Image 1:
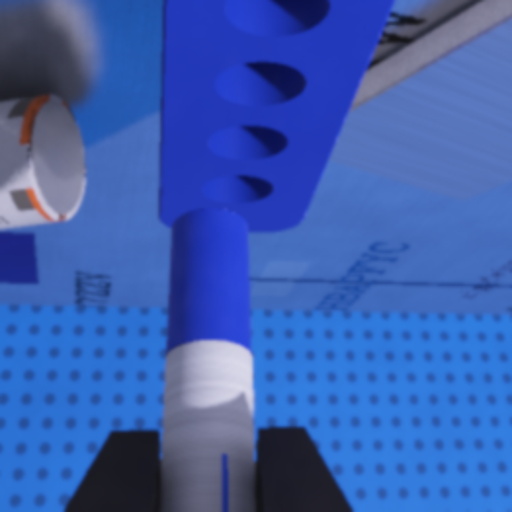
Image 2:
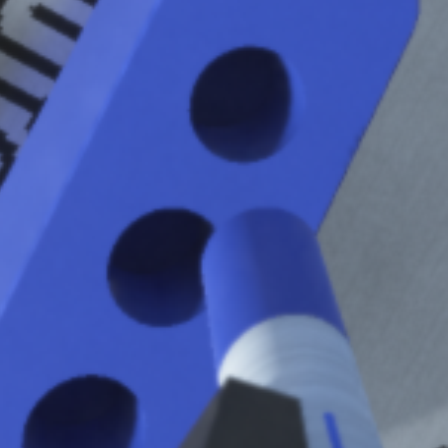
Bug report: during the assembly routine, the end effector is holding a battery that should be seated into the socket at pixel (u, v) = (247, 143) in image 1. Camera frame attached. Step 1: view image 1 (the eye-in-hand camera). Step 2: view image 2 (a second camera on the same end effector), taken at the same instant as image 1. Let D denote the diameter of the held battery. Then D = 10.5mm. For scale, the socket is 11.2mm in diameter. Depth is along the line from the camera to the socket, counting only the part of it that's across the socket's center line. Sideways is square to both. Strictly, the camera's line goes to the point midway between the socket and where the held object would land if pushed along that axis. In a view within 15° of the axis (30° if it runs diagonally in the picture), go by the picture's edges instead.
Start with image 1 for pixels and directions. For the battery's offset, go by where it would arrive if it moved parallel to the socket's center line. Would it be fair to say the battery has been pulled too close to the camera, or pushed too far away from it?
pushed
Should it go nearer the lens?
Yes
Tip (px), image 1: (209, 226)
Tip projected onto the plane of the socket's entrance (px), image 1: (210, 160)
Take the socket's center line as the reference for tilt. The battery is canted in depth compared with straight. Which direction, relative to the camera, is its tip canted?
Away from the camera
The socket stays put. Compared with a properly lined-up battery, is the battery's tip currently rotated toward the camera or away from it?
The tip is rotated 11° away from the camera.
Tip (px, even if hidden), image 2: (261, 260)
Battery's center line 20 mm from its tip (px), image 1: (208, 369)
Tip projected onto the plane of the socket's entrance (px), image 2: (241, 229)
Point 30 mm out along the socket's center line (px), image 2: (219, 390)
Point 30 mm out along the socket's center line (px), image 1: (252, 369)
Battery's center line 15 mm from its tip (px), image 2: (282, 352)
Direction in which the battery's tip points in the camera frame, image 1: [-0.04, -0.73, 0.68]
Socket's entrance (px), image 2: (167, 267)
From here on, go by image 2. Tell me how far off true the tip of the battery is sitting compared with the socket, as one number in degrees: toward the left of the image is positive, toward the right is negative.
-9°
